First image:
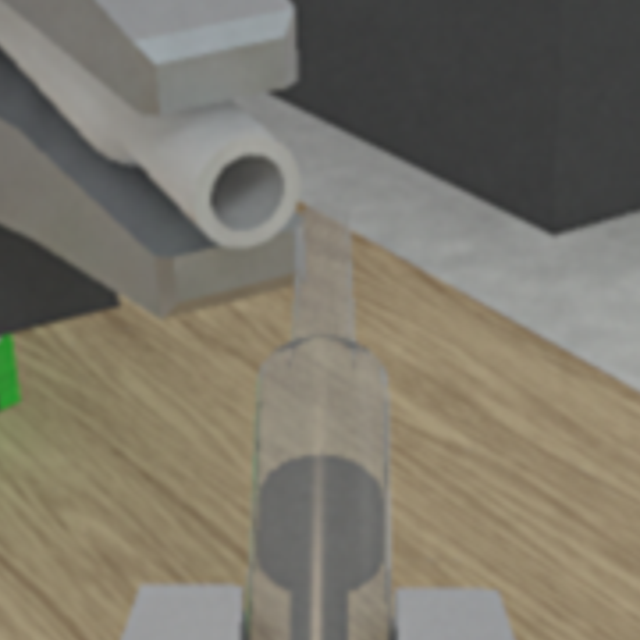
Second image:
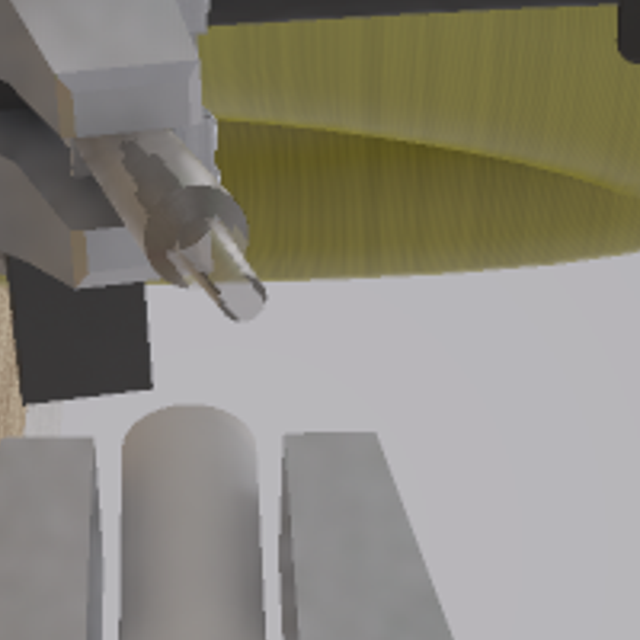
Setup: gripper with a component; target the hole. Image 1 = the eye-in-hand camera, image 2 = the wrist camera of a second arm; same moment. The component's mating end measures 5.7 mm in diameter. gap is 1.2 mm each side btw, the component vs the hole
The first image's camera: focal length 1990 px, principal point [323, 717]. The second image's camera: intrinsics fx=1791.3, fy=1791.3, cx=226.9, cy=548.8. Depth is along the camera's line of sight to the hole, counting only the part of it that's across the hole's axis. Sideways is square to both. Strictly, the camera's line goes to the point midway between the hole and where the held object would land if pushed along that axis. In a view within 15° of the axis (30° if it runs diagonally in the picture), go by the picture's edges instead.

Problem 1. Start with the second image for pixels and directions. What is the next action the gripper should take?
Tilt the component's back end 11° to the right and 26° toward the viewer, pivoting on its tip. Move the component 5.3 mm to the left. Then guide it straight in.
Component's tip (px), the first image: [324, 222]
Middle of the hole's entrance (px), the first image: [247, 193]
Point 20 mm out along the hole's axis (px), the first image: [331, 274]
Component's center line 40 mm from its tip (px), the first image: [320, 530]
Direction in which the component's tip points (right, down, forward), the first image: [0.01, -0.77, 0.64]
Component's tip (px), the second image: [243, 298]
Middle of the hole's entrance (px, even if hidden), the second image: [189, 451]
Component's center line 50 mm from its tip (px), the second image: [152, 180]
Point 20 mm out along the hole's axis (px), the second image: [186, 294]
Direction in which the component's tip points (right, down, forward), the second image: [0.21, 0.41, -0.89]
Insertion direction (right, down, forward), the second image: [0.03, 0.77, -0.64]
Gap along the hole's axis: 19.7 mm
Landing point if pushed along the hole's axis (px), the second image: [250, 452]
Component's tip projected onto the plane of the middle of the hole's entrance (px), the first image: [241, 143]

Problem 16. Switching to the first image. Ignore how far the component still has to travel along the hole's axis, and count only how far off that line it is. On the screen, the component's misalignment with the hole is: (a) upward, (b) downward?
(a) upward

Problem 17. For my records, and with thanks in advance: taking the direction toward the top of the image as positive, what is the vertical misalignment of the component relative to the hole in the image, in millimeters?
+3.1 mm
